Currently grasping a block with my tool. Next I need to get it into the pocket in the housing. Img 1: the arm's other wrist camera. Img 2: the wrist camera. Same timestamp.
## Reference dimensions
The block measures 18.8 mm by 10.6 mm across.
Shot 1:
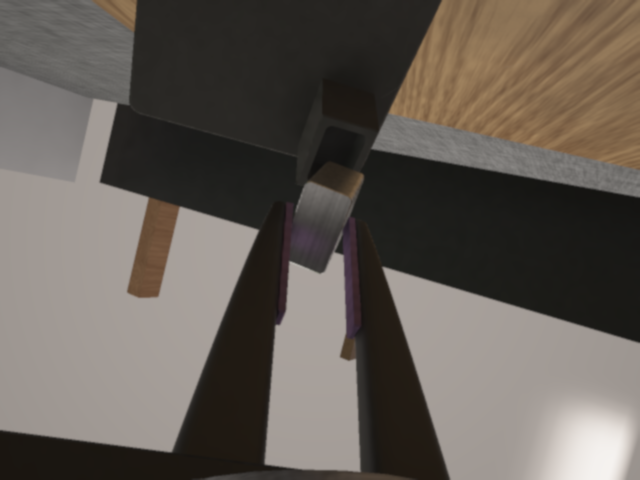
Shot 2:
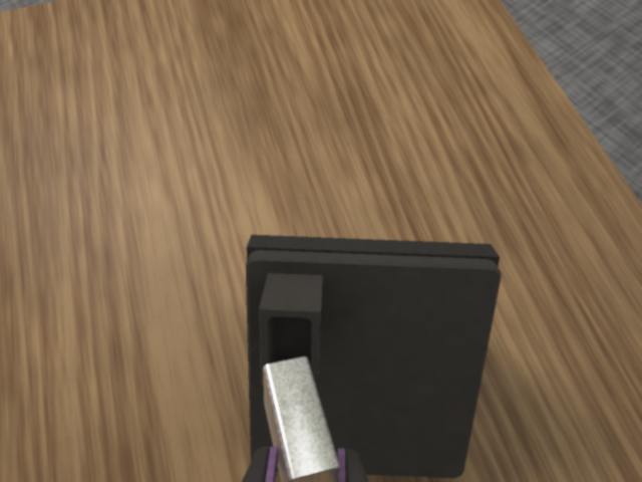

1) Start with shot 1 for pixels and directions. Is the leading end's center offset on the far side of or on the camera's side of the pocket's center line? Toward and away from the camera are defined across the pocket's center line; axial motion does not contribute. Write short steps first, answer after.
Shot 1: leading end at (333, 200), pocket at (335, 159)
Shot 2: leading end at (285, 381), pocket at (289, 348)
Let g be the gap along the axis, d the offset away from shot 1's camera, and s the offset to the right in shot 1
s ≈ -0.8 mm
In shot 1 it looks 10.7 mm out along the axis: 0.58 g + 0.81 d = 10.7
In shot 2 it looks 7.7 mm out along the axis: 0.58 g - 0.73 d + 0.36 s = 7.7
Solving: g = 16.0 mm, d = 1.8 mm
So: far side
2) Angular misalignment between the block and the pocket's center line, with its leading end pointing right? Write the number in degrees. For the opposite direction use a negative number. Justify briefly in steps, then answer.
Leading end at (333, 200)
20 mm back along its center line: (320, 221)
If it were straight, that would be at (334, 256)
The difference has a component of 13.5 px left
At about 4.38 px/mm, that's 13.5 / 4.38 = 3.1 mm
Its rear end leans asin(3.1 / 20) = 9° that way, so its leading end points right
So: 9
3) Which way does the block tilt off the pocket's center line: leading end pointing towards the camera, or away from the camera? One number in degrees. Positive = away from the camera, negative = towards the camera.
27
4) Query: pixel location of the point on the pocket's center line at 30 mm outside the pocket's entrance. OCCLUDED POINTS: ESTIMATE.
(337, 233)
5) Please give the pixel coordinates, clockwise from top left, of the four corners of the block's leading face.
(327, 159), (365, 174), (340, 240), (303, 225)
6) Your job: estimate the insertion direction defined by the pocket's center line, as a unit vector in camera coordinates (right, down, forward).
[0.01, -0.70, 0.71]
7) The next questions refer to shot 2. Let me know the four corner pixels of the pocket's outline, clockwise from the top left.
(267, 316), (312, 318), (310, 379), (268, 377)
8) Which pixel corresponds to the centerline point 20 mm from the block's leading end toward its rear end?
(305, 462)
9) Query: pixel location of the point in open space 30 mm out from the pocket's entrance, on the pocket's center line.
(278, 429)
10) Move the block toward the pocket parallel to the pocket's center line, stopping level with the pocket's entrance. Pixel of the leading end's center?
(290, 343)
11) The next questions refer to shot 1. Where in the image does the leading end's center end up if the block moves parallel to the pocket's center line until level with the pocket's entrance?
(333, 164)
